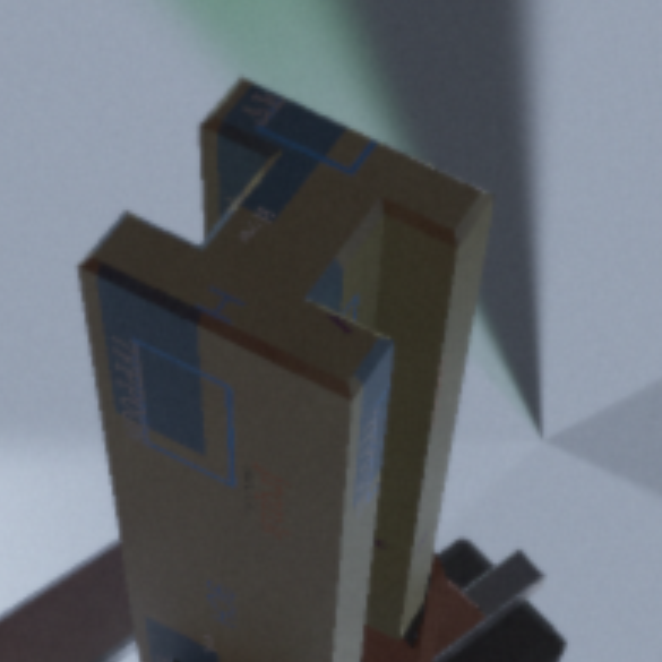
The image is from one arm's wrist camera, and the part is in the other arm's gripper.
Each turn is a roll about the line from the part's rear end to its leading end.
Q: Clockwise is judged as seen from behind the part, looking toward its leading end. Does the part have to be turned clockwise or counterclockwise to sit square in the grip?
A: counterclockwise

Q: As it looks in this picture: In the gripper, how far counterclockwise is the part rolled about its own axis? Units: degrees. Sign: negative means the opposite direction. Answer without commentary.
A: 21

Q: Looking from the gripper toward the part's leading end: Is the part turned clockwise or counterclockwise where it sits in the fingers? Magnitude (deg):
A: clockwise, 21 degrees

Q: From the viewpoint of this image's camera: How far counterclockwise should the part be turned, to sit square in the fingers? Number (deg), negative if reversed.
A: -21
